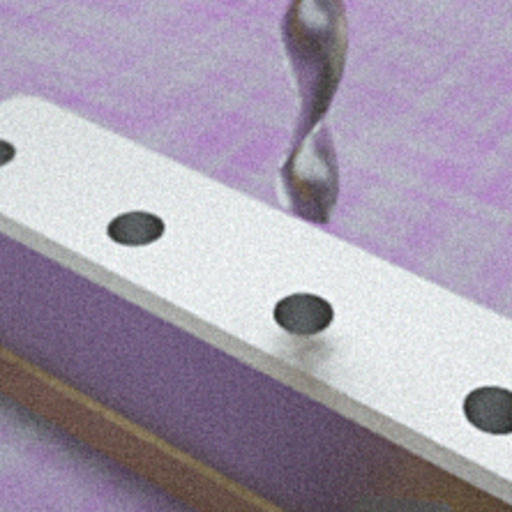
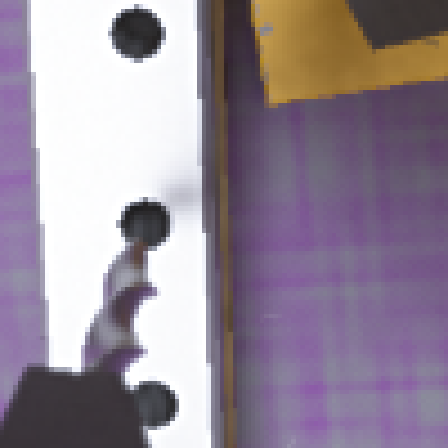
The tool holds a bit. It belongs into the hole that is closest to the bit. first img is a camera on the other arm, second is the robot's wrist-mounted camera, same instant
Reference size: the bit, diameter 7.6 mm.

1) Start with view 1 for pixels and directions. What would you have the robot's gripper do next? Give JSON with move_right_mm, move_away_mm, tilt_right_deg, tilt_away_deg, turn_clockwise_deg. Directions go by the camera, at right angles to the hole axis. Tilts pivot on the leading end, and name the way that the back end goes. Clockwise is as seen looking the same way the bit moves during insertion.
{"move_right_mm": 0.2, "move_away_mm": 0.3, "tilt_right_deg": 0, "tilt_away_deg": 0, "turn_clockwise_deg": 0}
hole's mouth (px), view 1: x=303, y=313
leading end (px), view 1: x=306, y=209
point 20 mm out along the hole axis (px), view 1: x=308, y=192
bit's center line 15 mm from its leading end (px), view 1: x=310, y=104
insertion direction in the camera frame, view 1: [-0.10, 0.74, 0.67]
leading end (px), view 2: x=137, y=264
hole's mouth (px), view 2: x=145, y=224
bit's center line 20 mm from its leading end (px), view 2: x=122, y=321
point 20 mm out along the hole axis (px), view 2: x=133, y=270
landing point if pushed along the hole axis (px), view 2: x=147, y=224
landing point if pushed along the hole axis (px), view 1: x=302, y=314
